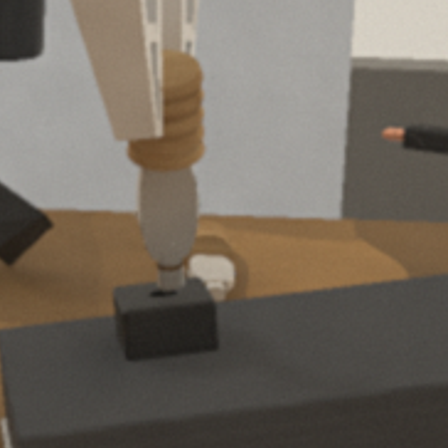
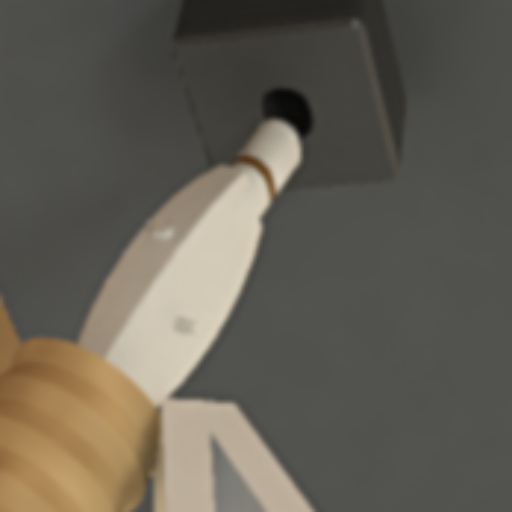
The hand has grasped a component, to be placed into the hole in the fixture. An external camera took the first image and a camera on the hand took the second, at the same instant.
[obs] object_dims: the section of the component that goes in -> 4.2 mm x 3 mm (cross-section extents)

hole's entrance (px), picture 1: (162, 292)
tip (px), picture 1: (170, 284)
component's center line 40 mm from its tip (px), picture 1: (162, 74)
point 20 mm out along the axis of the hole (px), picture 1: (152, 173)
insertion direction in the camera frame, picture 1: [0.10, 0.98, 0.19]
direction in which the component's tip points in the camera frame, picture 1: [0.06, 0.84, 0.53]
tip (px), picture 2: (281, 141)
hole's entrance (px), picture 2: (286, 114)
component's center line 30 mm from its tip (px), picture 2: (60, 448)
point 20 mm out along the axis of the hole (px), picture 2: (252, 316)
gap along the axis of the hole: 0.001 m
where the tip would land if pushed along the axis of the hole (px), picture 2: (284, 128)
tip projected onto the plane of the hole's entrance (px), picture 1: (171, 292)

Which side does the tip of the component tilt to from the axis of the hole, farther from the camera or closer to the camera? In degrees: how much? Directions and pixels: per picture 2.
closer, 7°

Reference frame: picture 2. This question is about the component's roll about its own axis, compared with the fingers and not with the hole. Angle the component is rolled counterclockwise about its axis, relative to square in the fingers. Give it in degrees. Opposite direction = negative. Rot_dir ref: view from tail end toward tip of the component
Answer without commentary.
20

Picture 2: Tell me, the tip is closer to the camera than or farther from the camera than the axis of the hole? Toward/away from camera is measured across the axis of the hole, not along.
farther

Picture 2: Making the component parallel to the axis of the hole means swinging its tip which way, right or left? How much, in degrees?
left, 20°

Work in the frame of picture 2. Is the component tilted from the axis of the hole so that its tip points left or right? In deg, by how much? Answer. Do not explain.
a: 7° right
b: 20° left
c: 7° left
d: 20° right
d
